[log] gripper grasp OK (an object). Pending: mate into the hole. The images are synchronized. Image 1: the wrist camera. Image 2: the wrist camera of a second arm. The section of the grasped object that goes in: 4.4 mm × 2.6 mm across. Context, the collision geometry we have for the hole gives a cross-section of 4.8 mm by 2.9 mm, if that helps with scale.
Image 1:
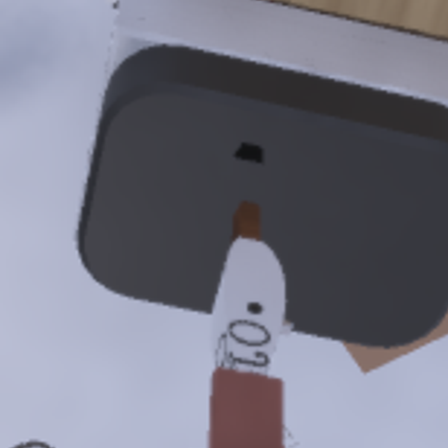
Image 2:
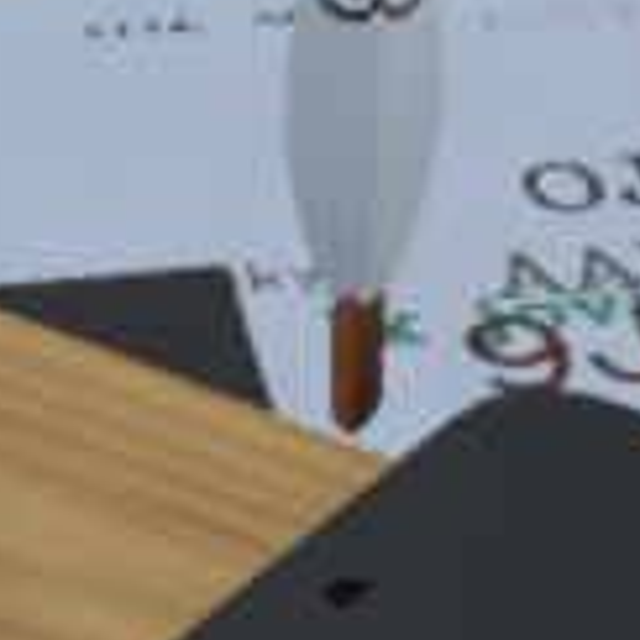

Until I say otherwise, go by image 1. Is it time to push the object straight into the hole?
Yes. It's lined up and straight, so guide it straight in.
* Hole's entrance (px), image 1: [250, 153]
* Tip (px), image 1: [248, 205]
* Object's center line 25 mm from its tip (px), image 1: [247, 296]
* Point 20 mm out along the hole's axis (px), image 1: [248, 217]
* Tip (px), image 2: [352, 428]
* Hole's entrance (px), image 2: [345, 589]
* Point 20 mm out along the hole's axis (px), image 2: [352, 388]
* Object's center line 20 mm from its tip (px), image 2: [360, 206]
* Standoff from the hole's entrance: 16.2 mm
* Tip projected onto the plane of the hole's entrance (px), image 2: [346, 589]
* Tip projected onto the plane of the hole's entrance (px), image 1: [250, 154]
